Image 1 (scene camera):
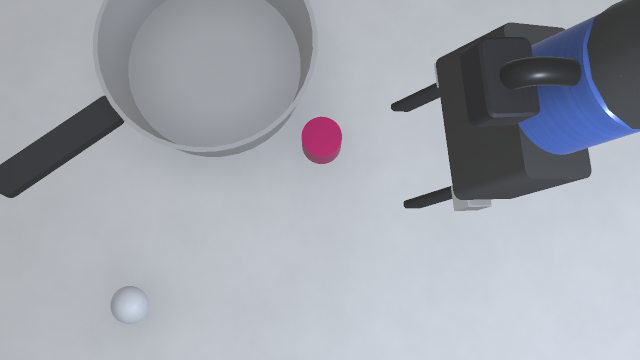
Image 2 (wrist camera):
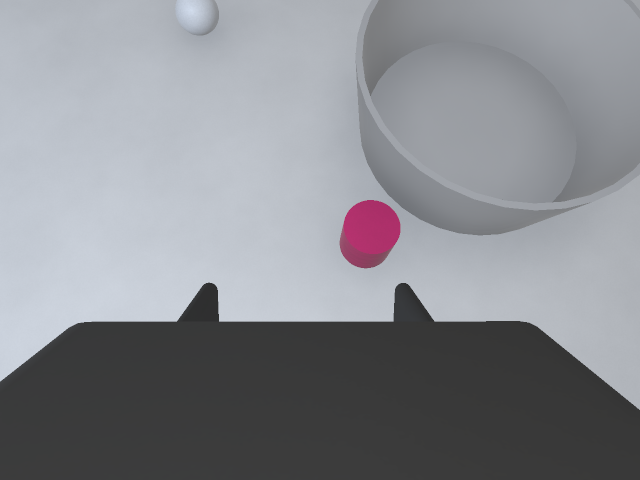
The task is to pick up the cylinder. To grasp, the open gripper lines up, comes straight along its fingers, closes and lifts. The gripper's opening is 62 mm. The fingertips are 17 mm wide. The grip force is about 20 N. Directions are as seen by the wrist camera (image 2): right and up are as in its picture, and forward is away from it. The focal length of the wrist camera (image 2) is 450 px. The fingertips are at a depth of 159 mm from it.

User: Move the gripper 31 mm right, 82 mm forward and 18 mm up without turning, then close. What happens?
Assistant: It slips out as the fingers close.
